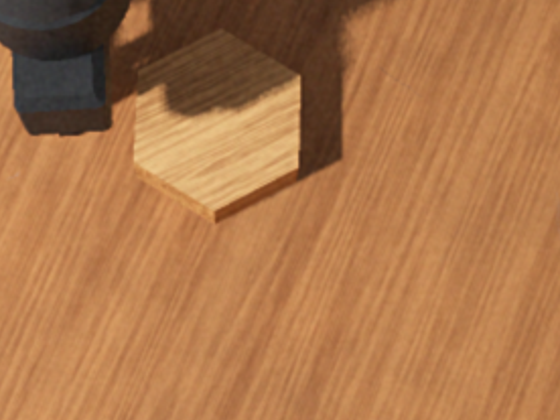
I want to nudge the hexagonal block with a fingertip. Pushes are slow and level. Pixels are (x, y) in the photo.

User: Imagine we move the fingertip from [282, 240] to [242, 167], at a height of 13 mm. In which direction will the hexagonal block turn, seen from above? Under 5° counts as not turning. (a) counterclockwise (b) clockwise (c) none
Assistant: c
